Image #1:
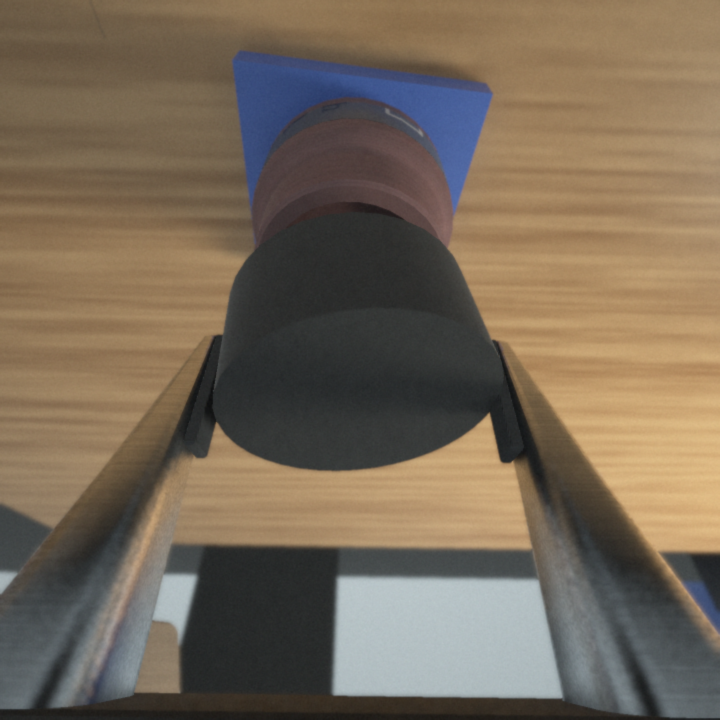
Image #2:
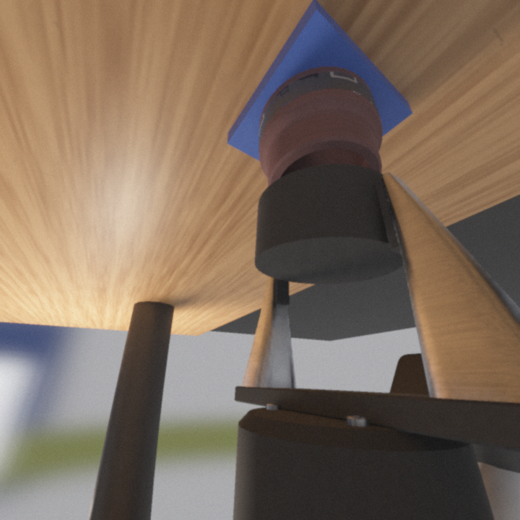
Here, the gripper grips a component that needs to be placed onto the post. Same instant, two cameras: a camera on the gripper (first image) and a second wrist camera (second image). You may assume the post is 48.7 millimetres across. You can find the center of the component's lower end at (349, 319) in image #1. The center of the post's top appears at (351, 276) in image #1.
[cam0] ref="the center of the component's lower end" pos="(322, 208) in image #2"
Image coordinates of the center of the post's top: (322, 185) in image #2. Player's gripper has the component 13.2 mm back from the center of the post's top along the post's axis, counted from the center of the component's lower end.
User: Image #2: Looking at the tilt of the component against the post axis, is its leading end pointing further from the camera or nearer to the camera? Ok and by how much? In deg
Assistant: 5° nearer
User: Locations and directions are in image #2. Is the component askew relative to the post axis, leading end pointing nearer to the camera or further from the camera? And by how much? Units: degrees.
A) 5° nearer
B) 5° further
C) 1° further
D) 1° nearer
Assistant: A
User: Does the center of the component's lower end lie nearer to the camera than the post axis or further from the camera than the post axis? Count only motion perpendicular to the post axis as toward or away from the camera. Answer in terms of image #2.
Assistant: nearer
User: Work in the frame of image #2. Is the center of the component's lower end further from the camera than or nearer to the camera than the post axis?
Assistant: nearer
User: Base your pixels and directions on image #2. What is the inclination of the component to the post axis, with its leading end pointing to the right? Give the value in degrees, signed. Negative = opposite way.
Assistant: 5
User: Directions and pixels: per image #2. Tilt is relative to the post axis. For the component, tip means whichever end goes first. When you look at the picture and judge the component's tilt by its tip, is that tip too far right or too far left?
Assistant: The tip is too far right.
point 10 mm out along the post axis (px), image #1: (350, 303)
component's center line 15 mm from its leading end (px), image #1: (356, 369)
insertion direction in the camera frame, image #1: [0.01, -0.77, 0.63]
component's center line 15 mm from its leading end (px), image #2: (324, 241)
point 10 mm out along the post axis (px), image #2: (325, 203)
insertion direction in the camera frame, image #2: [0.00, -0.90, 0.43]
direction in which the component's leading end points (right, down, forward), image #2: [0.05, -0.94, 0.33]
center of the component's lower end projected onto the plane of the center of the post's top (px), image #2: (319, 184)
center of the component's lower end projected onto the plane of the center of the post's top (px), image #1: (351, 282)
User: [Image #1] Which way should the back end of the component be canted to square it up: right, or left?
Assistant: It should be canted left.
